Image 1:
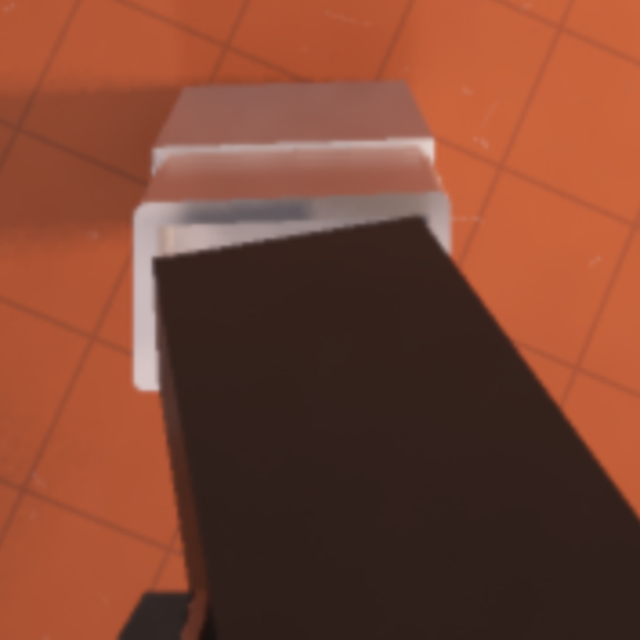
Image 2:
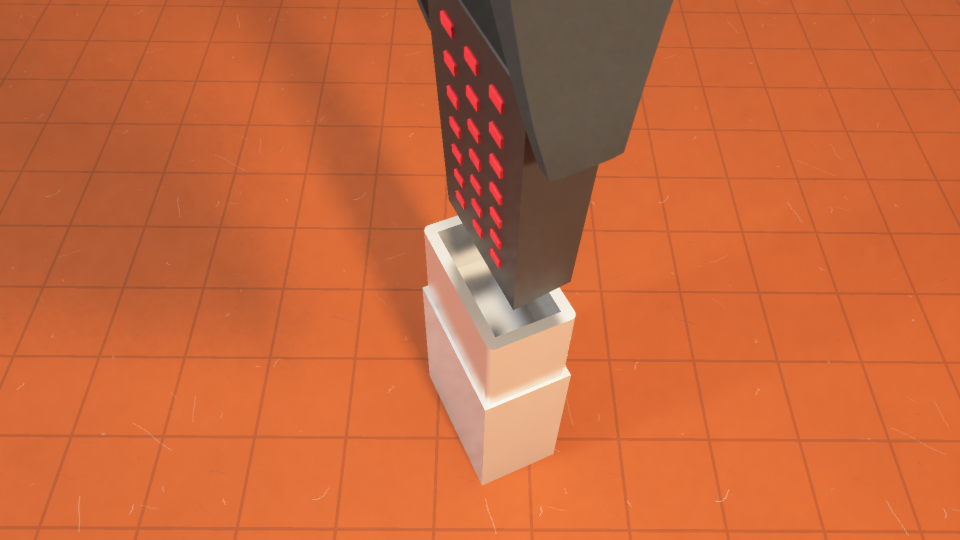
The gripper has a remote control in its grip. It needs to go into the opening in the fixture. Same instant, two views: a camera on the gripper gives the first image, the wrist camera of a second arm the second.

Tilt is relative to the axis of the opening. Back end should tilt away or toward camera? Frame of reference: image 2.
away
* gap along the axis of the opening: 13.2 mm
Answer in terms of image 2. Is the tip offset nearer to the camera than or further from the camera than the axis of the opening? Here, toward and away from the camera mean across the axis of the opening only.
further
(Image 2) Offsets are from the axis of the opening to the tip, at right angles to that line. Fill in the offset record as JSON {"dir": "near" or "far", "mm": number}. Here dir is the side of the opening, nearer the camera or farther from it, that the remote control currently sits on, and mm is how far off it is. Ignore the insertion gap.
{"dir": "far", "mm": 1.9}
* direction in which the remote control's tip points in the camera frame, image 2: [0.01, 0.41, 0.91]
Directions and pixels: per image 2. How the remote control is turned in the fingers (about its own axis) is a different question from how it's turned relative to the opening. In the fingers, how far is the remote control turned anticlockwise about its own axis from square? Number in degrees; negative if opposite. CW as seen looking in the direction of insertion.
+2
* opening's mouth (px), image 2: [496, 270]
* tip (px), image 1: [292, 295]
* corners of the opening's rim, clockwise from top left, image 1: [158, 226], [427, 215], [429, 352], [157, 366]
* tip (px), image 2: [508, 240]
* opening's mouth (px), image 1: [294, 289]
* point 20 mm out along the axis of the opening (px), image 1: [294, 335]
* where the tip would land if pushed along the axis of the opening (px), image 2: [506, 266]
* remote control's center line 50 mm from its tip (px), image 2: [512, 149]
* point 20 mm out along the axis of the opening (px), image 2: [498, 230]
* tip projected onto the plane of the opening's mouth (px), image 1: [292, 268]
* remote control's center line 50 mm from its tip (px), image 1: [370, 488]
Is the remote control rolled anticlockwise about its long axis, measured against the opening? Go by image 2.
yes
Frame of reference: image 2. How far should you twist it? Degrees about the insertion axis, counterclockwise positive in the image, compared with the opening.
-3
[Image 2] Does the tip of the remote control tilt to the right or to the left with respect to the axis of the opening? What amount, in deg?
right, 1 degree
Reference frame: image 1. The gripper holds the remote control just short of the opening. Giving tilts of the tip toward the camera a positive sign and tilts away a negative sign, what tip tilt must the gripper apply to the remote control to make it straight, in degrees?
-7°
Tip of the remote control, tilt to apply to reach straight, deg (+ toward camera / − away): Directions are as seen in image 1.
-7°
